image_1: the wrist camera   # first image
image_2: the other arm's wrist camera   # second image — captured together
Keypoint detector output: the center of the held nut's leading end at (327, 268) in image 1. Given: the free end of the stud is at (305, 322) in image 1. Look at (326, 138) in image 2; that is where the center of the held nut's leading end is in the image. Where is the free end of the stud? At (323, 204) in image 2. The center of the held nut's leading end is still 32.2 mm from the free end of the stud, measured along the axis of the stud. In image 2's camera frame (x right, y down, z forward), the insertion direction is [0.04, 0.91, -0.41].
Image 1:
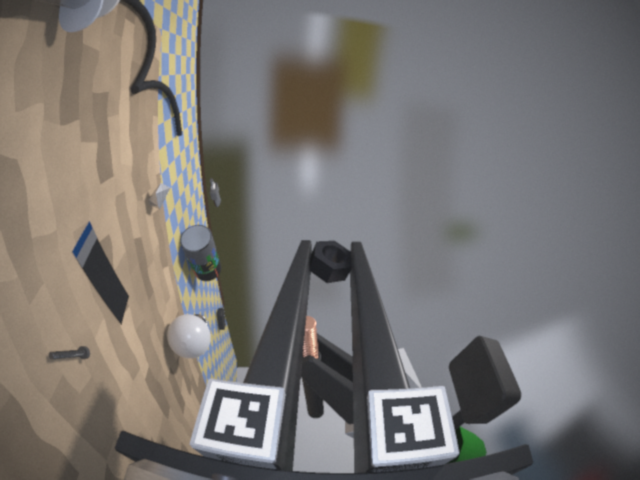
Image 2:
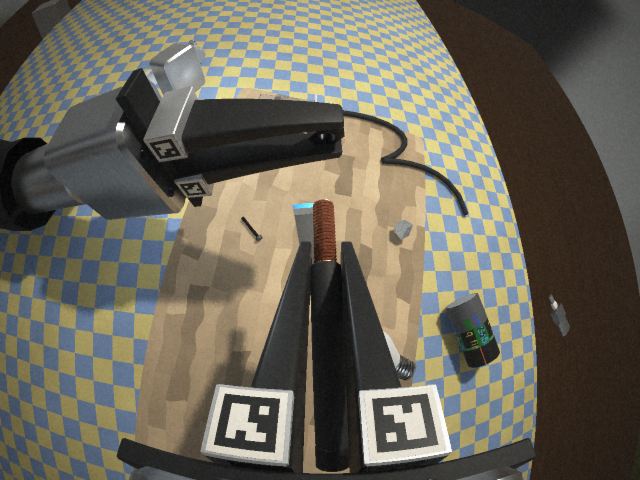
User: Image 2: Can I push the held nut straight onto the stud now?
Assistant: No. Swing the held nut's back end 3° to the right and 20° further from the camera, pivoting on its leading end. Shift the held nut 3 mm to the left and 11 mm further from the camera. Then guide it straight on.
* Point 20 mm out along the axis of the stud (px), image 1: (303, 293)
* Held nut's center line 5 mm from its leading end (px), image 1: (331, 260)
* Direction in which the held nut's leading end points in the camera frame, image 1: [-0.33, 0.75, 0.57]
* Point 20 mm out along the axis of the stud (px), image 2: (322, 170)
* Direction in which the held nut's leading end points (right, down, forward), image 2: [0.09, 0.99, -0.06]
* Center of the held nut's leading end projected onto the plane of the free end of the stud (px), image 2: (328, 191)
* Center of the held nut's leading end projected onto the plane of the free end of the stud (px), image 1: (328, 319)
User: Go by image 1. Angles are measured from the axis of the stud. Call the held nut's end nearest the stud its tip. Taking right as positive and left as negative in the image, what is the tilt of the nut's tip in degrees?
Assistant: -20°
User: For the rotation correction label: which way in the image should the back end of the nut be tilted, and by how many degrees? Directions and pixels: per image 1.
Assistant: Left, 20°
